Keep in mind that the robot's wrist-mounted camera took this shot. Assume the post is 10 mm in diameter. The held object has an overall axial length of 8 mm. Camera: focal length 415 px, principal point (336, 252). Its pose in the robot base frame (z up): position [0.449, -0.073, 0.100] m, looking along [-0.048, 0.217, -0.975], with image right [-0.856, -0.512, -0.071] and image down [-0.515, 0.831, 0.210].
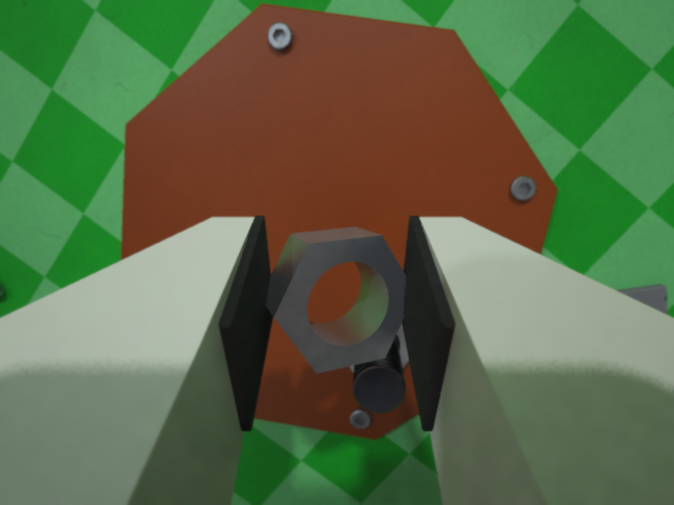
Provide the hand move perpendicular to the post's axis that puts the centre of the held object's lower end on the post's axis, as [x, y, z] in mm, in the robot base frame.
[-19.3, 16.2, 0.0]
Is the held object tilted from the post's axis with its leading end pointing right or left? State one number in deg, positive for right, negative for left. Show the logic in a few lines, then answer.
Leading end at (326, 286)
10 mm back along its center line: (354, 308)
If it were straight, that would be at (317, 311)
The difference has a component of 35.9 px right
At about 8.57 px/mm, that's 35.9 / 8.57 = 4.2 mm
Its rear end leans asin(4.2 / 10) = 25° that way, so its leading end points left
=> -25
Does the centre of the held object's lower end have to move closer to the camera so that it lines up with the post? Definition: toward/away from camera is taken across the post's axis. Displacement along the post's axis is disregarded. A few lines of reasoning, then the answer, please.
Leading end at (326, 286), post at (379, 390)
Gap along the axis ≈ 13.9 mm
Pushed straight on, it lands at (333, 263)
Its miss has a component of 123.8 px closer to the camera
Scale that way ≈ 5.29 px/mm
Offset = 123.8 / 5.29 = 23.4 mm
=> No
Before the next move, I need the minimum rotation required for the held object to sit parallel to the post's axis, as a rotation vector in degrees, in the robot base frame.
[-14, 21, 0]
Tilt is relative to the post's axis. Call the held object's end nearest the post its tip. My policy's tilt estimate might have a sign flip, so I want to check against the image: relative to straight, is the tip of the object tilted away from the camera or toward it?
The tip is tilted away from the camera.
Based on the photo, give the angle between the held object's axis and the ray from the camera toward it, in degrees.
25°
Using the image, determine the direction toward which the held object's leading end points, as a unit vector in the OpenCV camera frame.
[-0.35, -0.18, 0.92]
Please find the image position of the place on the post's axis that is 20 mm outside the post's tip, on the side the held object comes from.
(383, 469)
